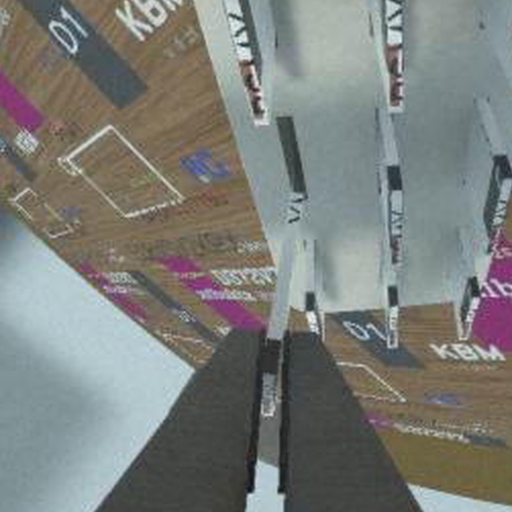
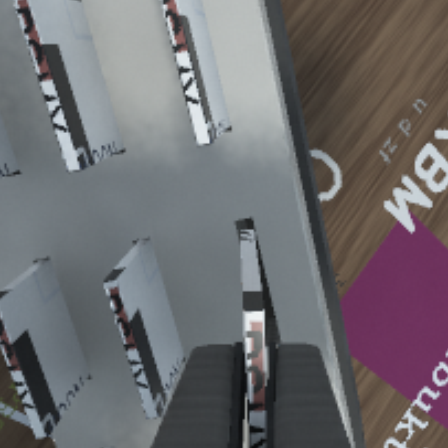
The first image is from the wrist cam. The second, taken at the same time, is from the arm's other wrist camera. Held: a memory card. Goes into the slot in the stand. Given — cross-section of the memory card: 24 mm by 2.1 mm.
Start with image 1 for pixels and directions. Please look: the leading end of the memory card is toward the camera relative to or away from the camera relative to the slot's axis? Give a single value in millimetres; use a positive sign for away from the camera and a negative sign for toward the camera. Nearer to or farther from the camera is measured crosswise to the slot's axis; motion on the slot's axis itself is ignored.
2.7
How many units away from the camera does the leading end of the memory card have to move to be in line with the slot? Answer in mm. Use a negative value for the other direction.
-2.7
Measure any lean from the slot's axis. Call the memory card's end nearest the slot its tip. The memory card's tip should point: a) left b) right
a
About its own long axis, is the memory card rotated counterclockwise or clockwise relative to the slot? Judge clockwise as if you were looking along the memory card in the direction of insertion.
Clockwise
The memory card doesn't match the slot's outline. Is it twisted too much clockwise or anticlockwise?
clockwise
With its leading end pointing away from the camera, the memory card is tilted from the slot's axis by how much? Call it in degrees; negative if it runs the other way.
-1
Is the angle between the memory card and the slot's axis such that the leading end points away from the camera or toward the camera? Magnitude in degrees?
1 degree toward
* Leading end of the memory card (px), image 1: (293,232)
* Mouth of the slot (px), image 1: (293,161)
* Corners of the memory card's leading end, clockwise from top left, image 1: (290,191), (303,193), (295,265), (285,263)
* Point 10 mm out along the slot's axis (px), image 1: (292,200)
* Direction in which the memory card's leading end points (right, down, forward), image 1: [0.14, -0.72, 0.68]
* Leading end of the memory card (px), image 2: (249,303)
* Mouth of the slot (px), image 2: (258,284)
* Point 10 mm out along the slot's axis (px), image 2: (255,306)
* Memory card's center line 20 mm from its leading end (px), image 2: (253,362)
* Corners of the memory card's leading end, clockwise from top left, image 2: (240,229), (253,229), (258,372), (245,373)
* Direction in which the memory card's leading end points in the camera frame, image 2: [-0.11, -0.28, 0.95]
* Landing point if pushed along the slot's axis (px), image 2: (256,270)
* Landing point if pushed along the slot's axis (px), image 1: (294,170)
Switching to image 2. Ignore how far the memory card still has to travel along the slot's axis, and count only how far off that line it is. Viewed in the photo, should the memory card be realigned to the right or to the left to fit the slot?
Right
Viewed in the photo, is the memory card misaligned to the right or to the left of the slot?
Left
